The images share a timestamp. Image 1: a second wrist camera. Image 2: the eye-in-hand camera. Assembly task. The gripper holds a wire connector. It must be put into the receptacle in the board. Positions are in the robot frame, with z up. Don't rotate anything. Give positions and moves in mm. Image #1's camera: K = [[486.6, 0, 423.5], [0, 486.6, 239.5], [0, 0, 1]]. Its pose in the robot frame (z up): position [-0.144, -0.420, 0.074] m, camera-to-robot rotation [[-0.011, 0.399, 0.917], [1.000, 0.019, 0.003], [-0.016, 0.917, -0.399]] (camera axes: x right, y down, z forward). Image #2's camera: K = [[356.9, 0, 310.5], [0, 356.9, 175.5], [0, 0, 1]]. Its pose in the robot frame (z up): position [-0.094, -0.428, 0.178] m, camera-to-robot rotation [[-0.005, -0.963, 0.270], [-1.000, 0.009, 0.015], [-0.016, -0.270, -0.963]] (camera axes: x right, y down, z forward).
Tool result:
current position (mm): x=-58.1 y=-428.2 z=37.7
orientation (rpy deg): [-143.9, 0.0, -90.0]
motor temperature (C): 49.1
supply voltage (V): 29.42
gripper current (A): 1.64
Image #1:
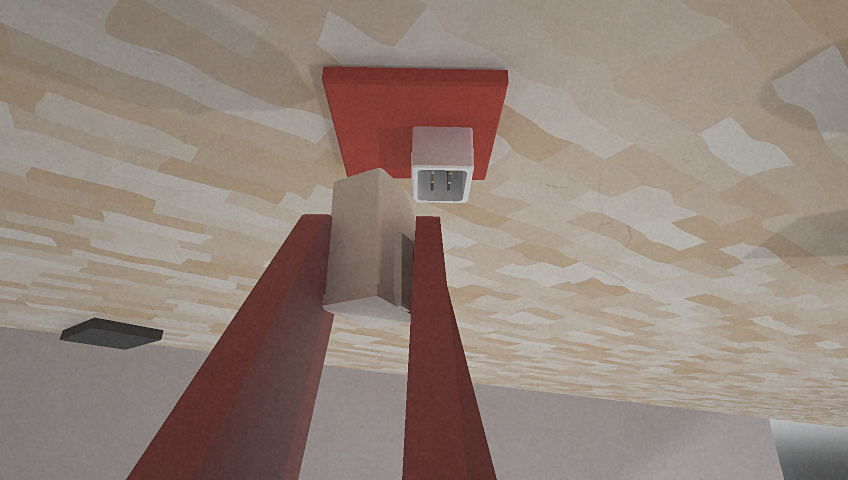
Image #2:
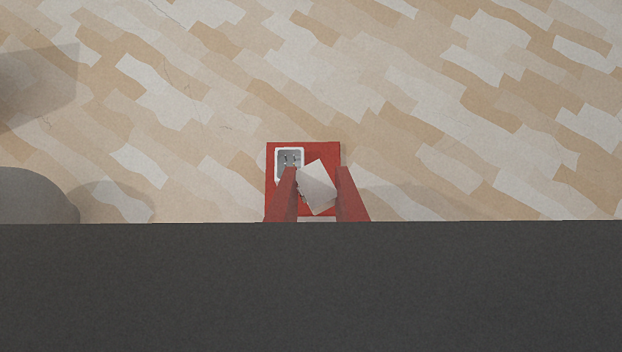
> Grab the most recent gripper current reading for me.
1.64 A

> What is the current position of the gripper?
x=-58.1 y=-428.2 z=37.7

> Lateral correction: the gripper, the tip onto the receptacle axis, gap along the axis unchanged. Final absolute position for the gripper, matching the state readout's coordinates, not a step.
x=-39.7 y=-414.8 z=37.7
